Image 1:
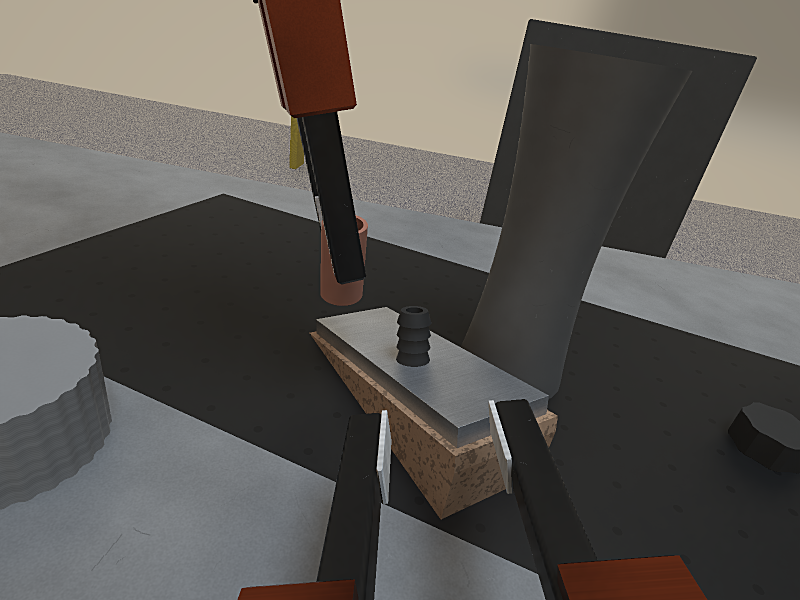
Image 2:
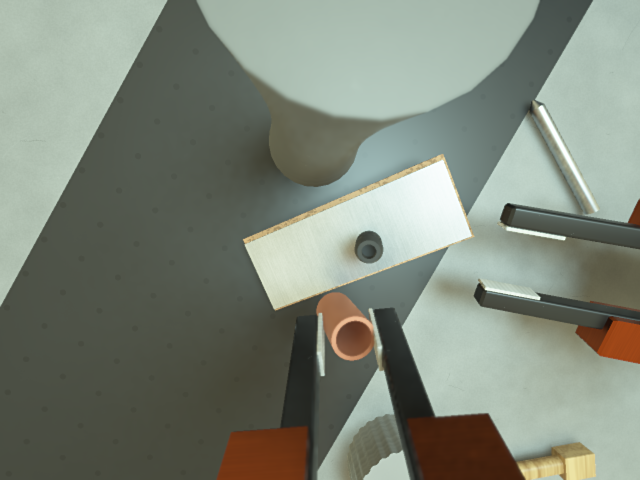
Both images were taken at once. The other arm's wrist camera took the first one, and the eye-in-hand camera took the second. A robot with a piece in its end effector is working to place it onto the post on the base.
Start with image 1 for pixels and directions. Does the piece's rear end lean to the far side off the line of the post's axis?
No
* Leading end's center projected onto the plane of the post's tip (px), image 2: (334, 307)
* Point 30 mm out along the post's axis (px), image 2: (369, 268)

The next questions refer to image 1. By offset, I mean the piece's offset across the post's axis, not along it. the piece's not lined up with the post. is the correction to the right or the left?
to the right

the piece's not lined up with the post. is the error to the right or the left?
to the left
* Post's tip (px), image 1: (414, 310)
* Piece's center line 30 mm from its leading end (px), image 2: (352, 336)
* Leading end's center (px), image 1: (341, 293)
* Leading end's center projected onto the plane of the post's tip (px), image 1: (341, 300)
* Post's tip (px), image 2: (368, 251)
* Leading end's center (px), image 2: (334, 309)

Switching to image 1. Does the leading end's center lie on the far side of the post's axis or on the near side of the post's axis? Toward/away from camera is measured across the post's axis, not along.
Far side

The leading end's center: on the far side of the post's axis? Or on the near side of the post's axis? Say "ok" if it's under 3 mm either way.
Far side

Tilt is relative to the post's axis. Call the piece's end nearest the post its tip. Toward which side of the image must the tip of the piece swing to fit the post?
Right

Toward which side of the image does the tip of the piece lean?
Left
